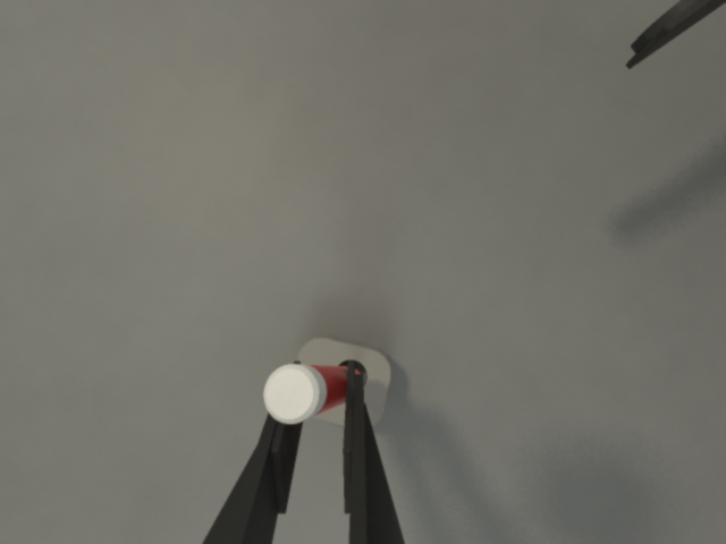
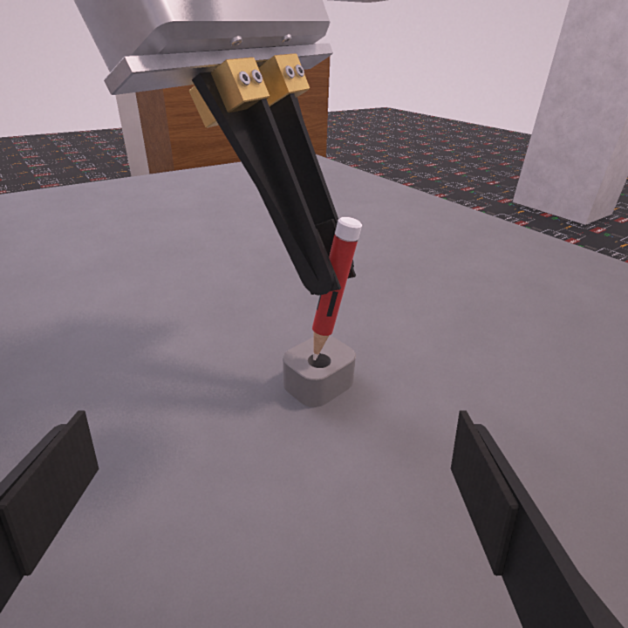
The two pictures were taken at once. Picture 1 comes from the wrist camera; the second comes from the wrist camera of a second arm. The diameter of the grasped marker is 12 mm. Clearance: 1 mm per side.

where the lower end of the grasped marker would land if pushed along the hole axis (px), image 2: (314, 361)
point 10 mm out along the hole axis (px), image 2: (319, 347)
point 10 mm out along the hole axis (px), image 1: (349, 380)
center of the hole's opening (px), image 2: (319, 360)
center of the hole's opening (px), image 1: (350, 376)
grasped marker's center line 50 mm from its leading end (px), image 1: (329, 386)

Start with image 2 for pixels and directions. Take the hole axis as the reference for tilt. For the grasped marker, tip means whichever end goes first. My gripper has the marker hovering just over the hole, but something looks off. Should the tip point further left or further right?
Further right.

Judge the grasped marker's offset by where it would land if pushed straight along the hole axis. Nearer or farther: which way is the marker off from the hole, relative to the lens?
Nearer

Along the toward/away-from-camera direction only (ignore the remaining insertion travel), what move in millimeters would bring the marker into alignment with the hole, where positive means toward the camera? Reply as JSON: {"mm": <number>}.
{"mm": -1}
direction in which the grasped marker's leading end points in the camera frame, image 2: [-0.20, 0.83, 0.52]
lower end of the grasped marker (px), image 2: (314, 359)

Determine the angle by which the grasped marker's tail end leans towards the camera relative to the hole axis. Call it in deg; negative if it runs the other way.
-1

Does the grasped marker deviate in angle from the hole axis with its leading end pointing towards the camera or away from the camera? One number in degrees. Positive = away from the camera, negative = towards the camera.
-1
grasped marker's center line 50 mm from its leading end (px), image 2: (333, 286)
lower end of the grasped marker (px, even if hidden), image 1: (356, 381)
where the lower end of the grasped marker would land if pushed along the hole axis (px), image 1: (356, 381)
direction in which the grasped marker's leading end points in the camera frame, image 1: [0.14, 0.23, 0.96]
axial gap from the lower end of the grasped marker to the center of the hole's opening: 1 mm

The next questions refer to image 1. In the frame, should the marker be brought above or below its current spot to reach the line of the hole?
Above

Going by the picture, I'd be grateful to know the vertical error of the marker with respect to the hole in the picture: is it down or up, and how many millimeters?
Down, 2 mm
